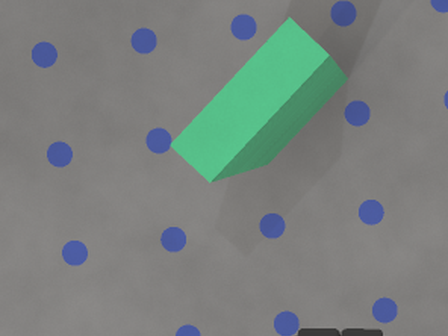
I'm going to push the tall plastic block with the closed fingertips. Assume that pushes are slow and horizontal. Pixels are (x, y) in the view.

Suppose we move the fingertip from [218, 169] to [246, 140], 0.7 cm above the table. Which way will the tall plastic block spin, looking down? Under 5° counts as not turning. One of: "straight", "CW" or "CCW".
straight
